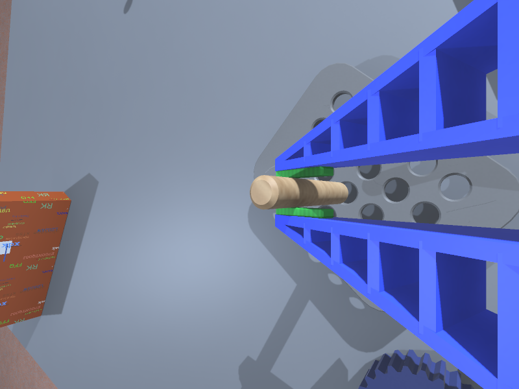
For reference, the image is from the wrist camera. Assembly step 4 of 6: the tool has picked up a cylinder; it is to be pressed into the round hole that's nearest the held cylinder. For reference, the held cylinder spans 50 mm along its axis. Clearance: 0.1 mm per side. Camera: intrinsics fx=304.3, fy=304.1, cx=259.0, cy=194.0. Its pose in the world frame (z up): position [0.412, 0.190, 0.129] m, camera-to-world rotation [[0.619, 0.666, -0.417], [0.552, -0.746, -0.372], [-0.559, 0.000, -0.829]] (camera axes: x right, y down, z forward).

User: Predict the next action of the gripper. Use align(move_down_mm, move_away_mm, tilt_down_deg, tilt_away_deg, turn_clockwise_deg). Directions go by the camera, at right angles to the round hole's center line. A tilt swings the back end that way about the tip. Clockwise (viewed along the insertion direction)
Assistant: align(0.0, 0.0, 0, 0, 0)

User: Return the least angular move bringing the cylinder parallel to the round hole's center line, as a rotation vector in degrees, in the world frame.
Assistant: [0, 0, 0]

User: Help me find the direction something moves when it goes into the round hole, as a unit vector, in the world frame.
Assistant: [0.00, 0.00, -1.00]

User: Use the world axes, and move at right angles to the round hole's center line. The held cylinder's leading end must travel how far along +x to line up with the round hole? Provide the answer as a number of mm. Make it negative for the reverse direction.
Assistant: 0.0
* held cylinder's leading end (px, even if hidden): (338, 193)
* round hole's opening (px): (346, 193)
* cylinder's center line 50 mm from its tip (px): (262, 192)
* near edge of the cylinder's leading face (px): (346, 193)
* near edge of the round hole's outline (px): (356, 193)
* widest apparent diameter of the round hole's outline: 21 px
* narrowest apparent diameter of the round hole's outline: 21 px
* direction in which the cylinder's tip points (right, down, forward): [0.56, 0.00, 0.83]
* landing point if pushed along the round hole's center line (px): (346, 193)
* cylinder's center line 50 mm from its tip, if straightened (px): (262, 192)
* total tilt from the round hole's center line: 0°
